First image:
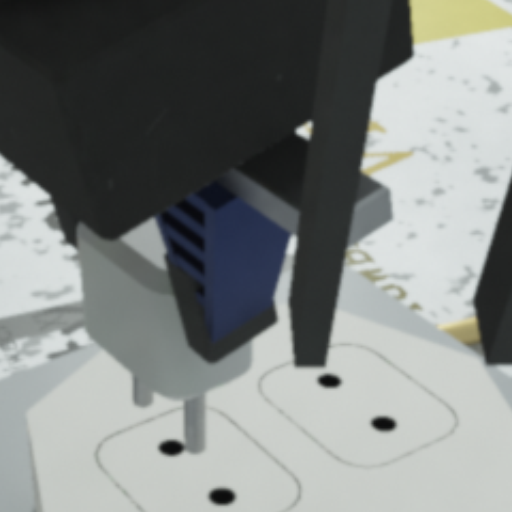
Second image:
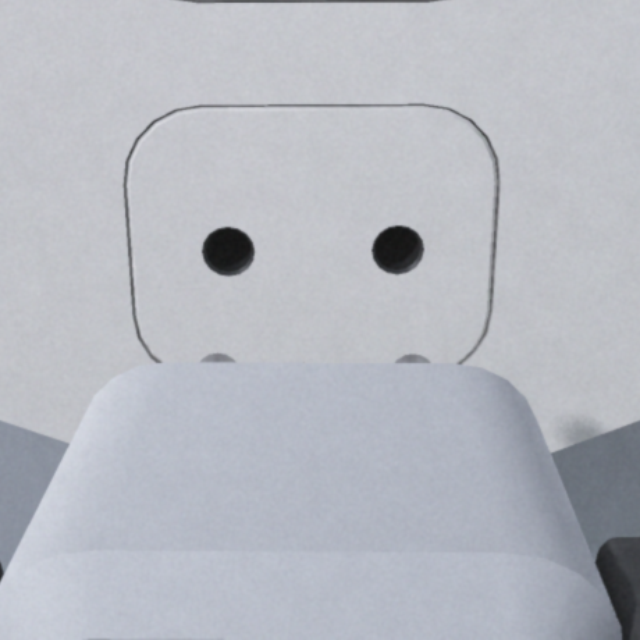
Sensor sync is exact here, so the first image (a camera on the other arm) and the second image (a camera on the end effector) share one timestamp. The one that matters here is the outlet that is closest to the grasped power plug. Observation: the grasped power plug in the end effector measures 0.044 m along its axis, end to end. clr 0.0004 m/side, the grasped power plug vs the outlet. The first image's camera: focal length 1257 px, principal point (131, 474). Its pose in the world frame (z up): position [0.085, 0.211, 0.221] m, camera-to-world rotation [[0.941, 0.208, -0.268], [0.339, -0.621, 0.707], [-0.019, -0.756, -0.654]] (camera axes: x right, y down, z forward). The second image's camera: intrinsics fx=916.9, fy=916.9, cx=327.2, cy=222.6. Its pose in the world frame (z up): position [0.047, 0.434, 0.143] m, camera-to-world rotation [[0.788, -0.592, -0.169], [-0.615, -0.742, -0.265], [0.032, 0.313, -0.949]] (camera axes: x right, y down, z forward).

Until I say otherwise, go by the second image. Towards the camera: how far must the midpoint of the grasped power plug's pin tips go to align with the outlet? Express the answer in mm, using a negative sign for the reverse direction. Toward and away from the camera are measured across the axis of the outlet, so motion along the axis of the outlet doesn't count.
7.0
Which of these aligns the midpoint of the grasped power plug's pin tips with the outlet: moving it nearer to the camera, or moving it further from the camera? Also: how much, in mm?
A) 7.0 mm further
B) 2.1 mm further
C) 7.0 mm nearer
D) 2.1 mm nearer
C
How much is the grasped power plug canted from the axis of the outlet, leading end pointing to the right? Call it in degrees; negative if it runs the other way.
2
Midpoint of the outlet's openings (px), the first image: (196, 471)
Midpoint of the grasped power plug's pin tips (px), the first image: (168, 425)
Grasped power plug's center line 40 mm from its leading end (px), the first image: (163, 250)
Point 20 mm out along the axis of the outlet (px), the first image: (197, 396)
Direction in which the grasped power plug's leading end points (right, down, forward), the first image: [0.04, 0.78, 0.63]
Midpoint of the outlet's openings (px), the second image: (313, 250)
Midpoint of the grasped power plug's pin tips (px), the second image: (315, 371)
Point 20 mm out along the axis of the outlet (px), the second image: (317, 325)
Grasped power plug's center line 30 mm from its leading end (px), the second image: (306, 579)
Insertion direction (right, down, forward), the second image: [-0.03, -0.31, 0.95]
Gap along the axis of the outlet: 15.5 mm
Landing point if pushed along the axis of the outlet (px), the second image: (312, 308)
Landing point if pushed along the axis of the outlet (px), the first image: (168, 483)
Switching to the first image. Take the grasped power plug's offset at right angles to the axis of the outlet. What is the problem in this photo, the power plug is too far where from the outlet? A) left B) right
A
